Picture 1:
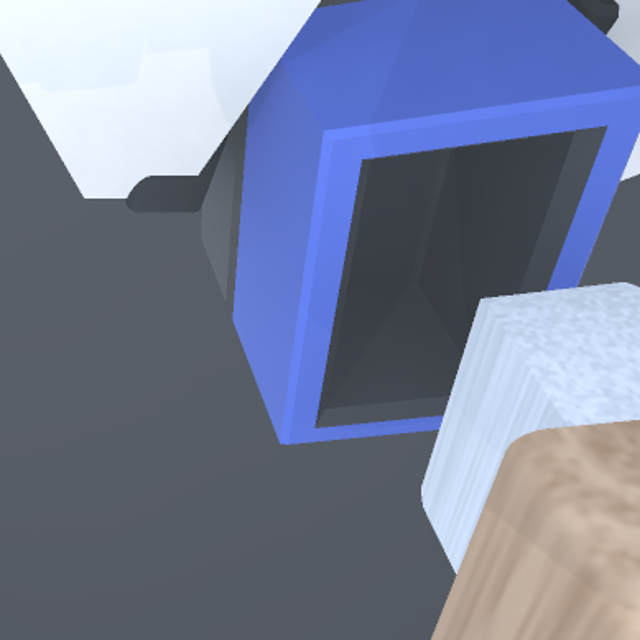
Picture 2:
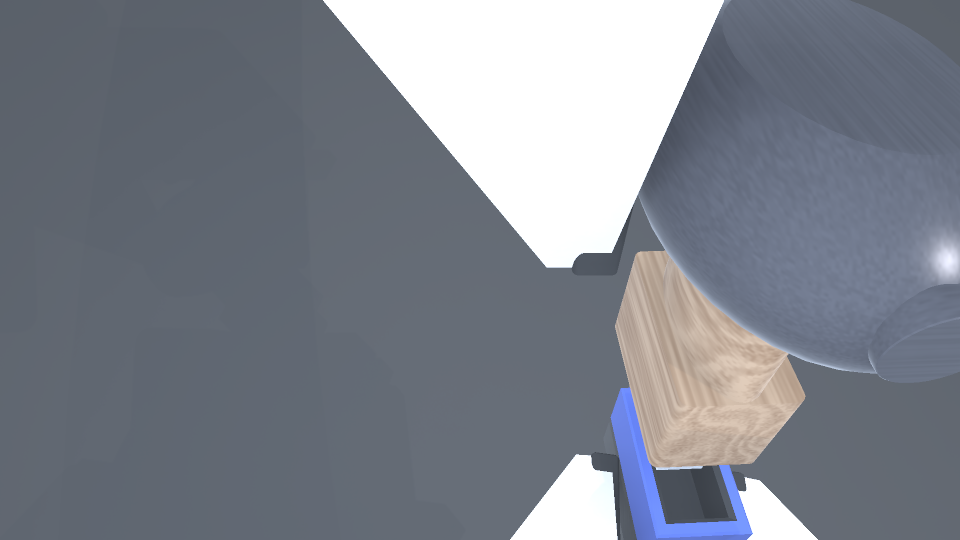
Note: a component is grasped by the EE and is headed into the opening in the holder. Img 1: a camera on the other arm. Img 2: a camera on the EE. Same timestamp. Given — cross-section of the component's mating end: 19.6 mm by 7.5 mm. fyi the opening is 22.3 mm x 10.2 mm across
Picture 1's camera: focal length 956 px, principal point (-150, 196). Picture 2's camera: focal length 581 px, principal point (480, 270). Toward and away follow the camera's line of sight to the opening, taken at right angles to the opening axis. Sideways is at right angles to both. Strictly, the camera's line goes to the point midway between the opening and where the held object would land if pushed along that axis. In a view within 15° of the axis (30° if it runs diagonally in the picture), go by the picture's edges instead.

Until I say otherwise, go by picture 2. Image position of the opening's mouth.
(681, 453)

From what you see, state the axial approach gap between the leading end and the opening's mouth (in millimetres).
4.1 mm

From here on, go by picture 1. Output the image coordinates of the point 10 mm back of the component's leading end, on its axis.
(609, 552)

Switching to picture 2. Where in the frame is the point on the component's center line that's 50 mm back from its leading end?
(764, 211)

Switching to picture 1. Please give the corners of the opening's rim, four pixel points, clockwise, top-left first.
(377, 169), (584, 141), (490, 403), (329, 419)

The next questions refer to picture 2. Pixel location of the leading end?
(663, 418)

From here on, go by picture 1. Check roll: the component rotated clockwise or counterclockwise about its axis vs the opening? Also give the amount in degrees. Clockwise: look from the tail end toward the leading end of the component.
0.0 degrees

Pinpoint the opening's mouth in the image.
(440, 299)

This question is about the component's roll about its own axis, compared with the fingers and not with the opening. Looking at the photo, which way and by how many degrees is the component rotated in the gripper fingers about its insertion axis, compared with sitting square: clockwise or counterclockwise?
counterclockwise, 2.0°

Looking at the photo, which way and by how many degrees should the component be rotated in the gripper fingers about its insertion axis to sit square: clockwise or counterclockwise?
clockwise, 2.0°

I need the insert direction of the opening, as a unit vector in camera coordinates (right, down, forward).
[0.02, -0.65, 0.76]

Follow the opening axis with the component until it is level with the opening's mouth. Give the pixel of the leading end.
(478, 344)

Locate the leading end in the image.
(511, 397)

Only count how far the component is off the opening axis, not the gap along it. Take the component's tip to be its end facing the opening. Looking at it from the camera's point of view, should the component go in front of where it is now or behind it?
front

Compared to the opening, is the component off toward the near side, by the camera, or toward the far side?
Toward the far side, 5.7 mm.

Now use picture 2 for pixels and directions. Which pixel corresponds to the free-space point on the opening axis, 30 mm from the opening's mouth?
(736, 360)

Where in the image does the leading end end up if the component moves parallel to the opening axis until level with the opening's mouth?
(657, 429)
